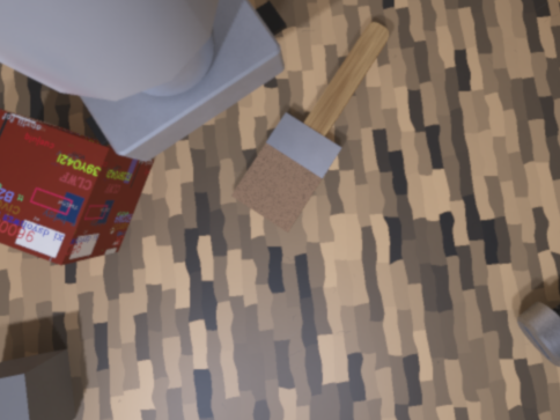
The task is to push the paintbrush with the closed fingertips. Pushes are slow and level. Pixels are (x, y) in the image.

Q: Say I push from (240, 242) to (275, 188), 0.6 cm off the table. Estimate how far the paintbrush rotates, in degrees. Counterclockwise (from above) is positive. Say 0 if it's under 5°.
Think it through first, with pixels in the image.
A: In the image, it goes mostly up.
The center of mass is at (310, 136).
The push's line passes through the center of mass.
Pushing up, through the center of mass, slides it with almost no turn.
Answer: 0
